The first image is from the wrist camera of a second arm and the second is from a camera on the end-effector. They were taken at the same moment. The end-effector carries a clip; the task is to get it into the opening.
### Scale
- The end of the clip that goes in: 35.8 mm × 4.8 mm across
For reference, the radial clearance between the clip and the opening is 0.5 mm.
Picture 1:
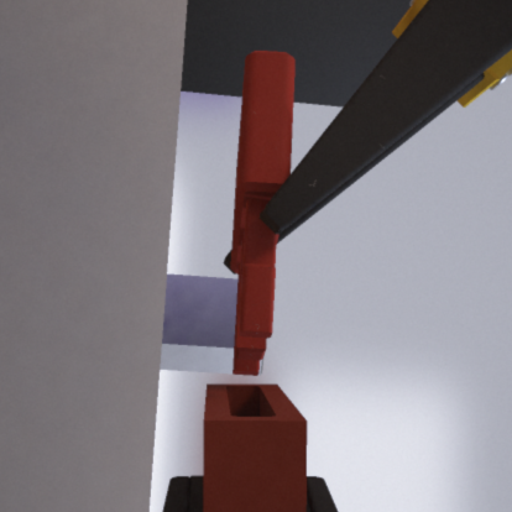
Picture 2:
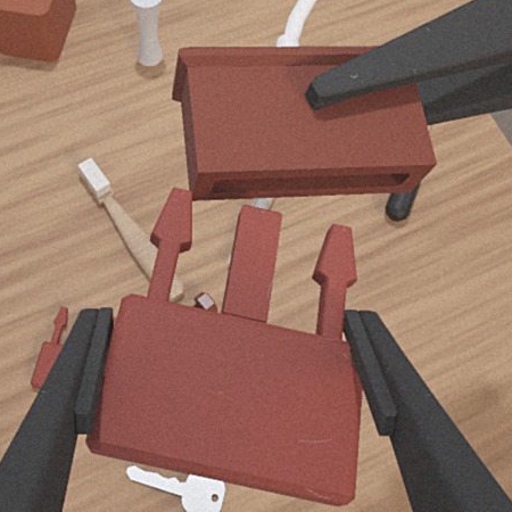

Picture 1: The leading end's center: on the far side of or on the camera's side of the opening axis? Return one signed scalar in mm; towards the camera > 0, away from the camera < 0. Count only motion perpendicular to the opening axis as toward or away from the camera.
-10.6
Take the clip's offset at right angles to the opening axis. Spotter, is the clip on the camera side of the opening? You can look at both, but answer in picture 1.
No
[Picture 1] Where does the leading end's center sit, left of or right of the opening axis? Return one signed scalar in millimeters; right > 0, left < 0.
0.4
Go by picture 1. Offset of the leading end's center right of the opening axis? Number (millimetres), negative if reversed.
0.4
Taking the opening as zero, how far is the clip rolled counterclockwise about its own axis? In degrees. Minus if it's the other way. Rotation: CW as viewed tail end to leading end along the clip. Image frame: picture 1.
0
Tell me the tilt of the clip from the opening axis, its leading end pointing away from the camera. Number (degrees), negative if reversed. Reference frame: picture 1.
-17
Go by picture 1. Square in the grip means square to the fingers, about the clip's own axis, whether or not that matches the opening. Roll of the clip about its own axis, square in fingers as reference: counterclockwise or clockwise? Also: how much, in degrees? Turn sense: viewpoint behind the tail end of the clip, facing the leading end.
clockwise, 7°
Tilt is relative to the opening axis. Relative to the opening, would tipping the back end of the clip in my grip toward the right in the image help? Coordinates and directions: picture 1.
No
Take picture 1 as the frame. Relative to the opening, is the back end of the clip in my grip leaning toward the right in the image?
Yes
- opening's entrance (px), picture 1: x=247, y=398
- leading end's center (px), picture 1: x=250, y=356
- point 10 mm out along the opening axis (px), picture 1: x=247, y=332
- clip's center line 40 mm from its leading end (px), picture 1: x=261, y=136
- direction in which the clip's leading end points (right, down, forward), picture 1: [-0.06, 0.97, -0.23]
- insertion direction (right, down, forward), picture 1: [0.00, 1.00, 0.05]
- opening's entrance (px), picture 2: x=311, y=183
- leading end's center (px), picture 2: x=260, y=213
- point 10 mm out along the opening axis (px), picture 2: x=320, y=234
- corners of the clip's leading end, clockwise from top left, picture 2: x=172, y=186, x=352, y=227, x=344, y=238, x=170, y=198
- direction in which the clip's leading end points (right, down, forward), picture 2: [0.18, -0.85, 0.49]
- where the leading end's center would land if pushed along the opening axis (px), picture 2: x=256, y=183
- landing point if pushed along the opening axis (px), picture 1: x=249, y=390
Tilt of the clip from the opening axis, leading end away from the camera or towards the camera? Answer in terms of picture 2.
away
